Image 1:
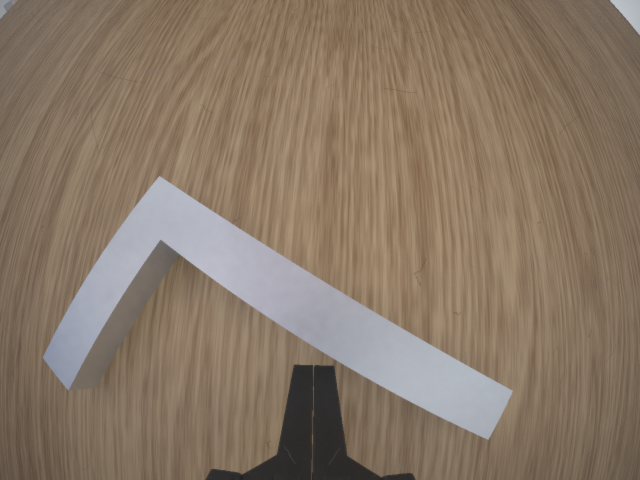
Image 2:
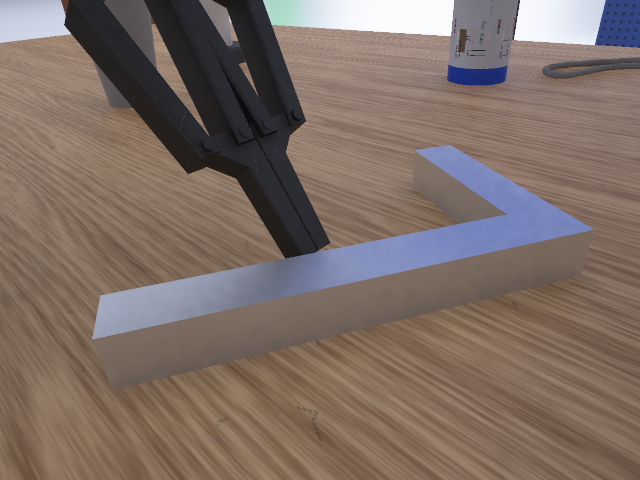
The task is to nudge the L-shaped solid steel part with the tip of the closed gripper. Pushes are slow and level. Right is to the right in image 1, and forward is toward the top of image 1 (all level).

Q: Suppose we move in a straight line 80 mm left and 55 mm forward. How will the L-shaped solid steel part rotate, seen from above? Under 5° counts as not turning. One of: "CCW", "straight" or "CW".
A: straight

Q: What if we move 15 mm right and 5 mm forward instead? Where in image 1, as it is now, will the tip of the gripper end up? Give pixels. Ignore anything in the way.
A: (356, 360)

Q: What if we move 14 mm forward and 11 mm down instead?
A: (313, 339)

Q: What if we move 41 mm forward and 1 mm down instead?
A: (314, 263)

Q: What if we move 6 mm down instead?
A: (313, 375)

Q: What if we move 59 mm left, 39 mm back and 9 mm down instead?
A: (168, 454)

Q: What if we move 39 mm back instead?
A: (313, 477)
